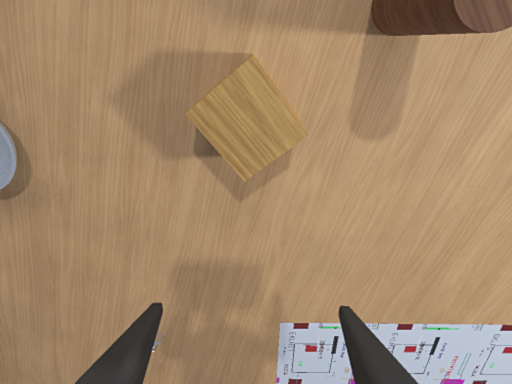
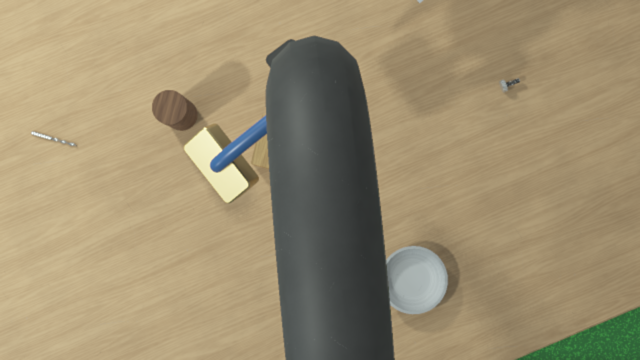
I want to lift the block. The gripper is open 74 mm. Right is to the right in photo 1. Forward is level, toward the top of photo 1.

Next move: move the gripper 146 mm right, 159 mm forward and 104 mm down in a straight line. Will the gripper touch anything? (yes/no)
yes
